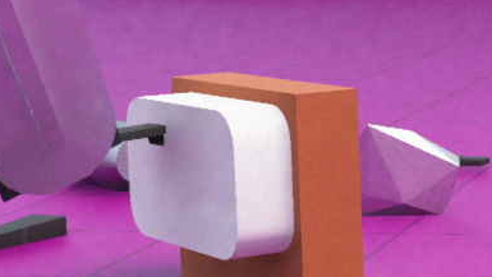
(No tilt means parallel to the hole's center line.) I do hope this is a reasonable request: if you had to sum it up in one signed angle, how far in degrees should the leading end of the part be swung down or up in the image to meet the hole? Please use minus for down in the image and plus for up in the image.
-3.1°
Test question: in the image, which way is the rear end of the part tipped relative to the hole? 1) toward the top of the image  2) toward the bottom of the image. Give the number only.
2
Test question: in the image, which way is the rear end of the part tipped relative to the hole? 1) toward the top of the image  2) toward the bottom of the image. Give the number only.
2
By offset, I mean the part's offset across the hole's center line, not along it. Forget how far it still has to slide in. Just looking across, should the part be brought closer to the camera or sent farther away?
farther away
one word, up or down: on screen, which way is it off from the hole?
up
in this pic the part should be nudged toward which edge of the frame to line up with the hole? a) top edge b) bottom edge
b
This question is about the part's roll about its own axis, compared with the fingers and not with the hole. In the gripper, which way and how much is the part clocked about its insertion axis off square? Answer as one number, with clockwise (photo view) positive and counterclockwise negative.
-26.7°
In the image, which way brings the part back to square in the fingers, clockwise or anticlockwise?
clockwise
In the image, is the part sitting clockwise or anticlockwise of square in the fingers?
anticlockwise
